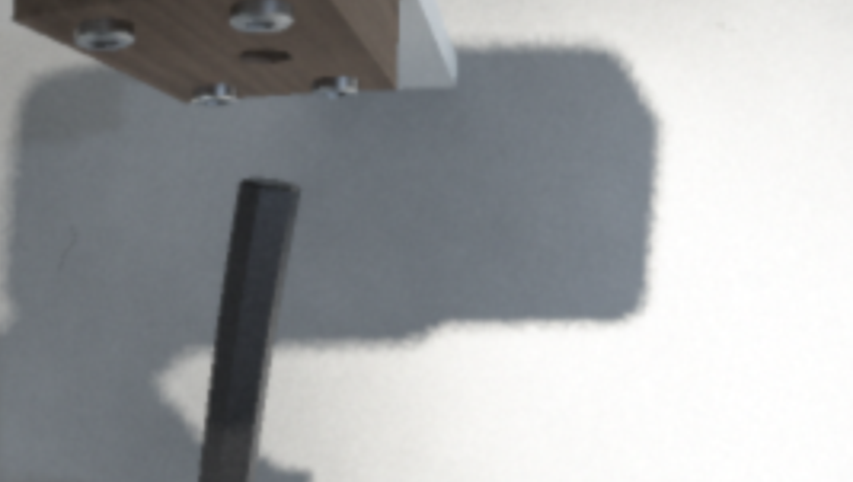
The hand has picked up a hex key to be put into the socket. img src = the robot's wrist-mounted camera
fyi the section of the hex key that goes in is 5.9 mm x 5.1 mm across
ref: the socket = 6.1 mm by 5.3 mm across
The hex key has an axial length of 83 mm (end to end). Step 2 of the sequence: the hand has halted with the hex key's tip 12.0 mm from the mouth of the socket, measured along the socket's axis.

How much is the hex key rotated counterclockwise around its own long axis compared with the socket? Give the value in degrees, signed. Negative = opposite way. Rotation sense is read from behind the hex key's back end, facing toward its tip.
0
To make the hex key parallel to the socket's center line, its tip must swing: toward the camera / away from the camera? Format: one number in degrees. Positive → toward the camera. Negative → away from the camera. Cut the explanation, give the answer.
-14
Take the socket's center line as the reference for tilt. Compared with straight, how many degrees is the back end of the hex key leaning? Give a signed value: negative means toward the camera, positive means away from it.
+14°
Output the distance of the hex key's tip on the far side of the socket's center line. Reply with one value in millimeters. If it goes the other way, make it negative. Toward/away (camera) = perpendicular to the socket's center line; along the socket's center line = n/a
-1
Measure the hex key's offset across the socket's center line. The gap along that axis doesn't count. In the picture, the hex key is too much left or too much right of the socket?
Too much right
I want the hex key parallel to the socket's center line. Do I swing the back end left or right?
right
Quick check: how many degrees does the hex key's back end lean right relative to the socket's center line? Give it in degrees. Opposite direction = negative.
-9
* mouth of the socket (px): (262, 56)
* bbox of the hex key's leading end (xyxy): [241, 176, 301, 187]
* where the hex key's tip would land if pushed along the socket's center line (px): (275, 54)
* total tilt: 17 degrees
